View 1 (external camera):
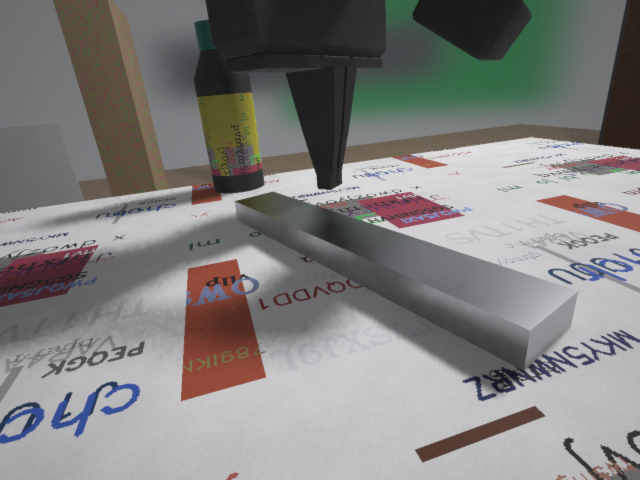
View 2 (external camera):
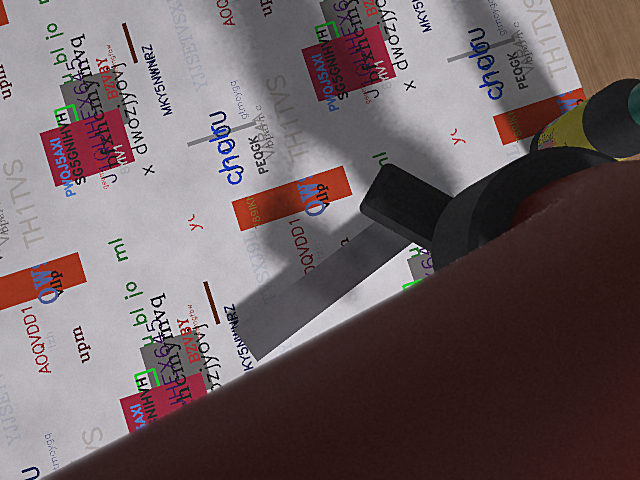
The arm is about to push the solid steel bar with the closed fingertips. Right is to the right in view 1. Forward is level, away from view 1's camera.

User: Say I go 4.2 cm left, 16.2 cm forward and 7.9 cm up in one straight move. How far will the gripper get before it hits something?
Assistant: All the way
